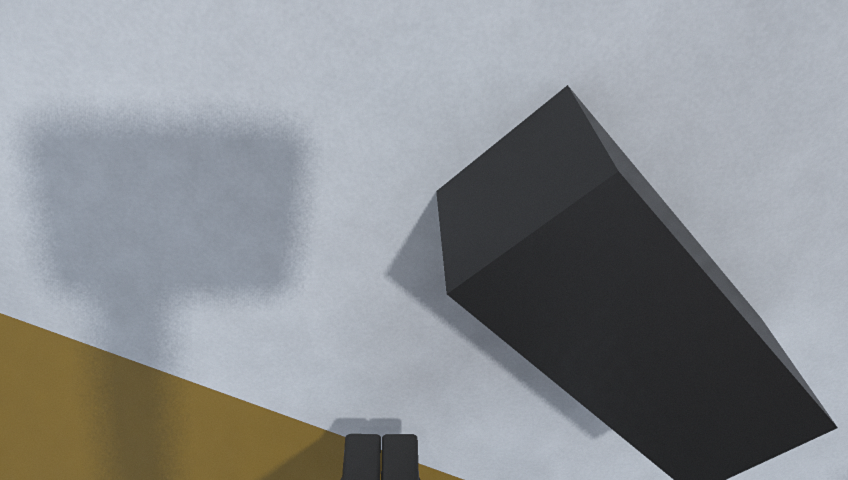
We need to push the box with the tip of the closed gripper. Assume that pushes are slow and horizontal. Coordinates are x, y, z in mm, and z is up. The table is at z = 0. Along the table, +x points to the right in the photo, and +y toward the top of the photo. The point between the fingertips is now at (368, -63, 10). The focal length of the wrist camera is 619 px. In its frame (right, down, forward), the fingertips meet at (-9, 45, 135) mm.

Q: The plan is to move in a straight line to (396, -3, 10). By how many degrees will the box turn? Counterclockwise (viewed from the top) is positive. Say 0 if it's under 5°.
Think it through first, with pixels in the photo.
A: The push goes from (381, 445) to (537, 211).
In the photo, it goes mostly up.
The center of mass is at (635, 308). Projected to the push's height, it's at (628, 292).
The push's line passes left of the center of mass.
Pushing up, left of the center of mass, turns it clockwise.
Answer: -31
